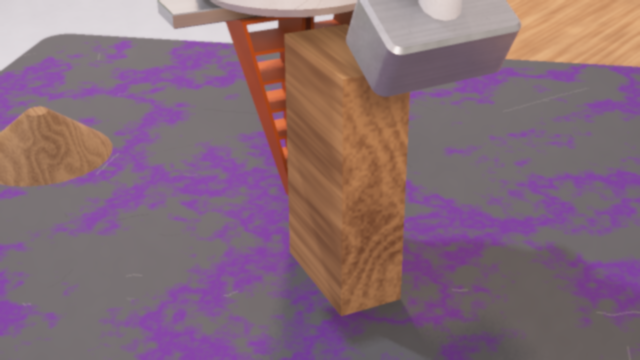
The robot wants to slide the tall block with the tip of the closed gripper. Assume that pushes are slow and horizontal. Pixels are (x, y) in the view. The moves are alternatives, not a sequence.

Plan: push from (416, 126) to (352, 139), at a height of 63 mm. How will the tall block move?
It starts to tip over.

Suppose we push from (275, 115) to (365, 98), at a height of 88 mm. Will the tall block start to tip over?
Yes
